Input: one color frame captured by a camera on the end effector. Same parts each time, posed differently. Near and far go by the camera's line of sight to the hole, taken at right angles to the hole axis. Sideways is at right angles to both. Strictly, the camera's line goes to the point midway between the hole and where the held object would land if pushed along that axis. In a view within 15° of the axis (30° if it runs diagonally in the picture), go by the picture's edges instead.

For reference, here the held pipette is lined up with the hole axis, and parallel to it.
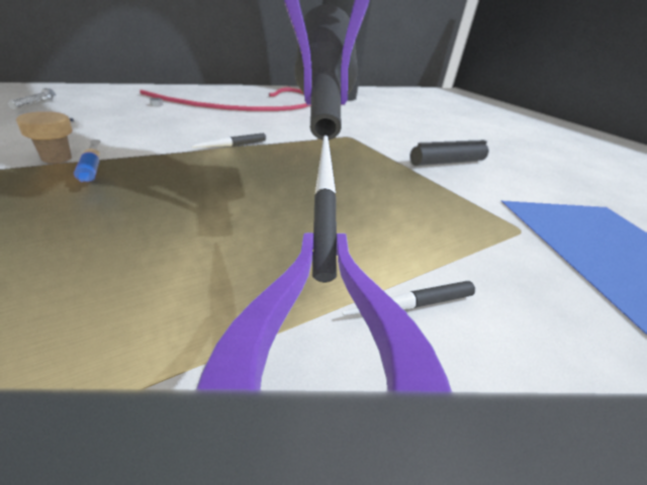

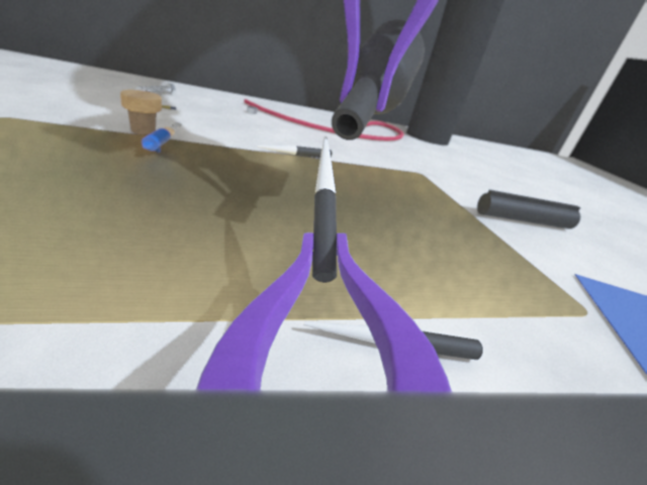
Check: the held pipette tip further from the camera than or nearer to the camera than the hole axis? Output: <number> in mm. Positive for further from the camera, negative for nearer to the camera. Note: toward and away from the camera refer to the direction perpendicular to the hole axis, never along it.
11.4
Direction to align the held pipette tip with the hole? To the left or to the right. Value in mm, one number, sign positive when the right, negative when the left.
4.9
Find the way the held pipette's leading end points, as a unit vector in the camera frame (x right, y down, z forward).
[0.01, -0.81, 0.58]

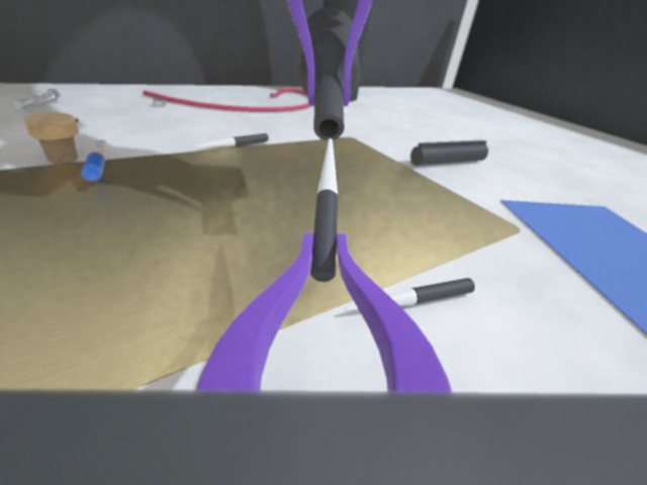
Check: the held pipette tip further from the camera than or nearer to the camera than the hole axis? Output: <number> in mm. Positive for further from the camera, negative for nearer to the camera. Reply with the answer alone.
-1.3
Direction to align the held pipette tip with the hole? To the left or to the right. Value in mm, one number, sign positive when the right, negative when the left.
-0.6
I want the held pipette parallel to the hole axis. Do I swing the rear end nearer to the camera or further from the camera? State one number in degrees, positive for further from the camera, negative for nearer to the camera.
2
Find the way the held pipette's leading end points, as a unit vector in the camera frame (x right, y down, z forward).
[0.04, -0.79, 0.61]

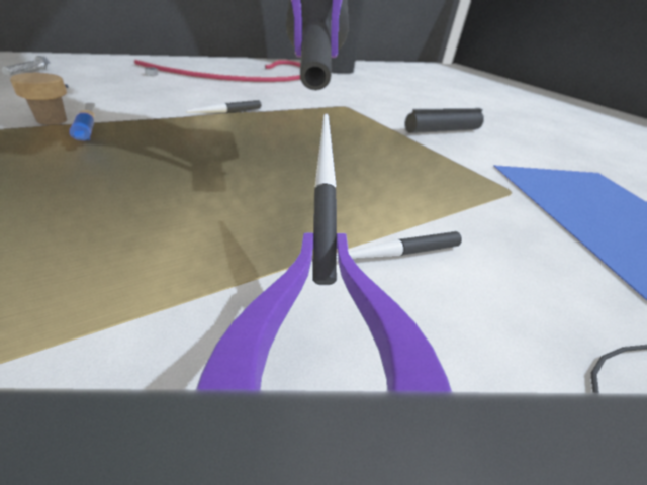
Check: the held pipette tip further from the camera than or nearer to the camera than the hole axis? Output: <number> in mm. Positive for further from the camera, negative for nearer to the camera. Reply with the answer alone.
-0.7
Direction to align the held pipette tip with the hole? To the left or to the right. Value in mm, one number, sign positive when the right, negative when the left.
-5.3
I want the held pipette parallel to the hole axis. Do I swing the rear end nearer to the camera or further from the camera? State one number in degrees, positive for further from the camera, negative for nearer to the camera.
-10
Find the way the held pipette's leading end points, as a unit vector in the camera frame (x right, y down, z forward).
[0.01, -0.92, 0.39]

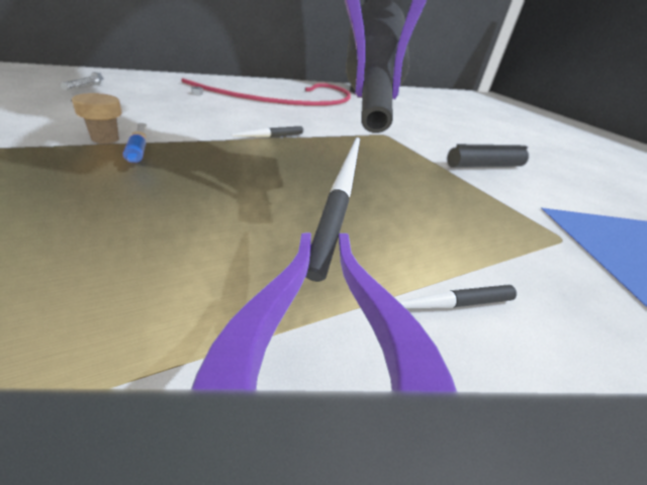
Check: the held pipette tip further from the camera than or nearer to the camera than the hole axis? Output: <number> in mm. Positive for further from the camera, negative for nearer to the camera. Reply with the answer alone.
1.0
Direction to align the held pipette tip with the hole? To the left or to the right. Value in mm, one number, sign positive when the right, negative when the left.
9.1
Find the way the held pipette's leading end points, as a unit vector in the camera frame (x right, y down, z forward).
[0.25, -0.79, 0.56]

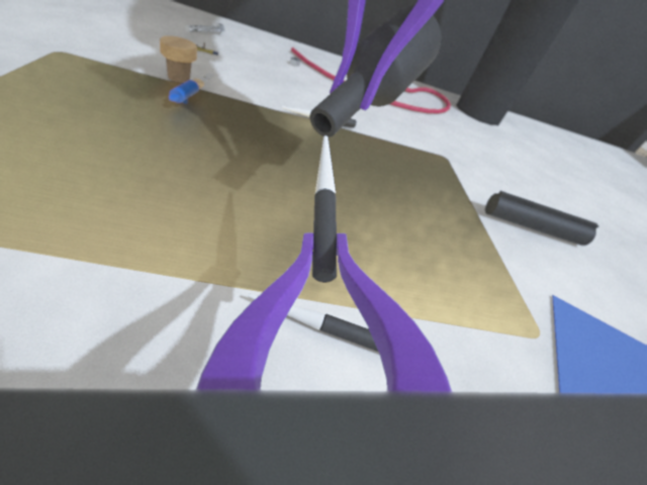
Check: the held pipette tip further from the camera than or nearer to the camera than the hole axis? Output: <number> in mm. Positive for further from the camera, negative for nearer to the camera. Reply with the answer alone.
-1.1
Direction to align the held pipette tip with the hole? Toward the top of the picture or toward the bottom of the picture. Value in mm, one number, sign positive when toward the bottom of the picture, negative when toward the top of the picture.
-6.0
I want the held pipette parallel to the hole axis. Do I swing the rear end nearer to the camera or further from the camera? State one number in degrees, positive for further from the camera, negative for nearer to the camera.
23
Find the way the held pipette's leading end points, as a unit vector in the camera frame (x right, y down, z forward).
[0.01, -0.81, 0.58]

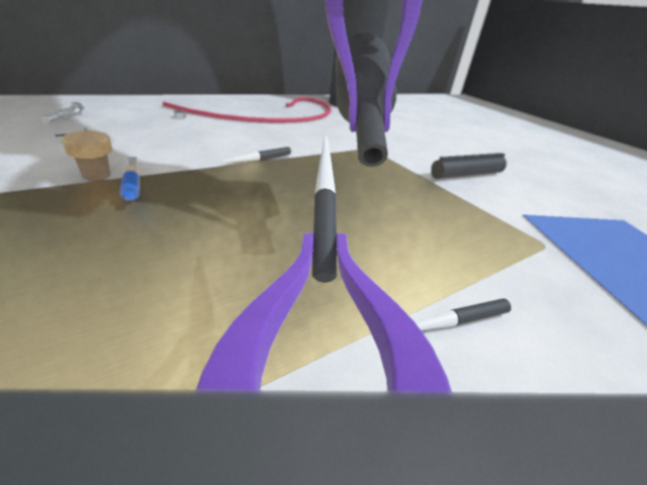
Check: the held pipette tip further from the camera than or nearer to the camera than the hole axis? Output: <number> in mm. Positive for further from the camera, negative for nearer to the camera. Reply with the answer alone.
-17.5
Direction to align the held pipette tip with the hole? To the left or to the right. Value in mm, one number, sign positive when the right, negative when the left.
23.2
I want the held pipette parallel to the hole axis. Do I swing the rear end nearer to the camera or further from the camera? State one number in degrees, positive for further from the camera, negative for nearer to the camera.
0
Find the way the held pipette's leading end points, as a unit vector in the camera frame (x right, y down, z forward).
[0.01, -0.81, 0.58]

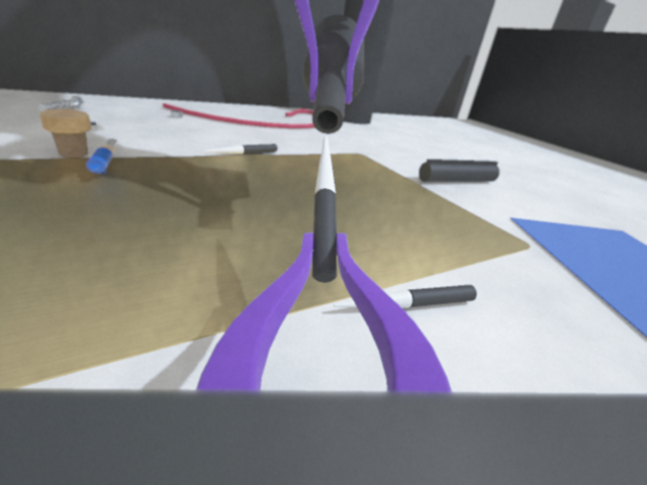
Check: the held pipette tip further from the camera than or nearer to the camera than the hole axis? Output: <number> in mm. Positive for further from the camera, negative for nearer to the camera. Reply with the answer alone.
2.2
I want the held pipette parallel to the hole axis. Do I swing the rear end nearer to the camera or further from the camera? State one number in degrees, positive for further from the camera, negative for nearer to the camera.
-5
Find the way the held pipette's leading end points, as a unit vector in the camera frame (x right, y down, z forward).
[0.01, -0.81, 0.58]
